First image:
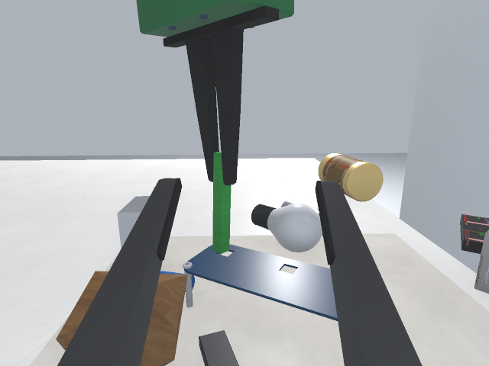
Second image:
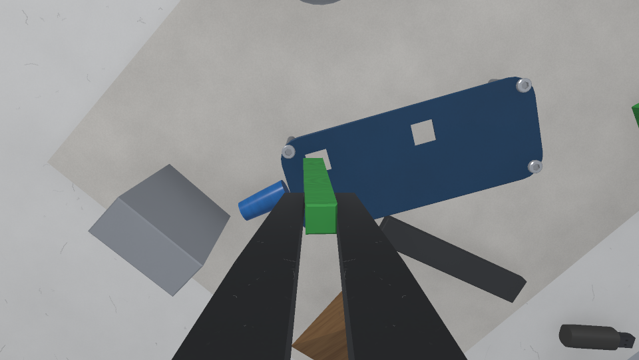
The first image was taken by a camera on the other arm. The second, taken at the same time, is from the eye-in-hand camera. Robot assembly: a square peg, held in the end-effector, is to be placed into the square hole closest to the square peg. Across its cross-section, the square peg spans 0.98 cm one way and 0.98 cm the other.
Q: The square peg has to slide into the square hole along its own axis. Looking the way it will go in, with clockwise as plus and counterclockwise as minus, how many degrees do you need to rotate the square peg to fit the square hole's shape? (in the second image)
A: -16°
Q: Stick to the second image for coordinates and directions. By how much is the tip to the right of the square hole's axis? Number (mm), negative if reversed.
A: -2.8
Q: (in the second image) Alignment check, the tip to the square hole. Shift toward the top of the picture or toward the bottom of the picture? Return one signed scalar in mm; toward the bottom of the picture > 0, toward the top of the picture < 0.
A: -2.3
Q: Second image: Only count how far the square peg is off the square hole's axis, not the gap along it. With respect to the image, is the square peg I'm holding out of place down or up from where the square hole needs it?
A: down
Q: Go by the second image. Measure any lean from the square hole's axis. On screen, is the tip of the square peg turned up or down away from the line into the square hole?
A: down
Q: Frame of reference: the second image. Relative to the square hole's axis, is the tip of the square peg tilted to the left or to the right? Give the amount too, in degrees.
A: Left, 1°
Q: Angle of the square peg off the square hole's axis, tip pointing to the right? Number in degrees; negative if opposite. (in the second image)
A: -1
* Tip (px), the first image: (221, 250)
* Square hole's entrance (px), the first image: (225, 252)
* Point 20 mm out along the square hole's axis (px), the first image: (224, 229)
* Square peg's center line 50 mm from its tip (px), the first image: (222, 192)
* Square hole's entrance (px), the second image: (318, 162)
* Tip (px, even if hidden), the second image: (313, 167)
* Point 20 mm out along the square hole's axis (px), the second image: (319, 171)
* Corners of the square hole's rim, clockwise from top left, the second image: (304, 154), (326, 148), (331, 169), (310, 175)
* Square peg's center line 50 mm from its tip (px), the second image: (317, 193)
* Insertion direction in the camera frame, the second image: [-0.02, -0.26, 0.97]
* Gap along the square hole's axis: 1.3 mm
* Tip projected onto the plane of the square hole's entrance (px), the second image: (312, 166)
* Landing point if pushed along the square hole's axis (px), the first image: (221, 252)
